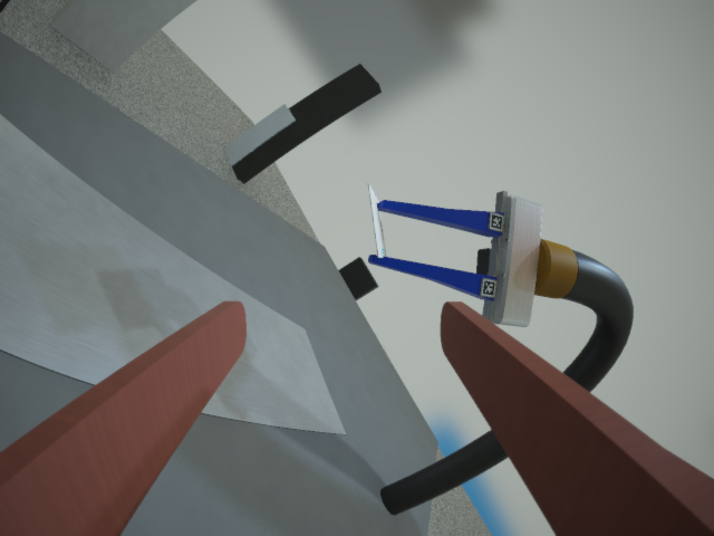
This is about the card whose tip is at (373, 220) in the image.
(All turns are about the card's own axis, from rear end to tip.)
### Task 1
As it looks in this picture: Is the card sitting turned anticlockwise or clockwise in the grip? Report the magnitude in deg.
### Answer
16° anticlockwise

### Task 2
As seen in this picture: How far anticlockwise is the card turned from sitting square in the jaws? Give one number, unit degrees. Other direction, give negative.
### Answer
16

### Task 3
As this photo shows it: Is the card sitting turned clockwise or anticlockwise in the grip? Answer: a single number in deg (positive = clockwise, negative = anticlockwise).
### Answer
-16

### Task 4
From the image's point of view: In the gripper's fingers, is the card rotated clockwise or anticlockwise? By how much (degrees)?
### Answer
16° anticlockwise
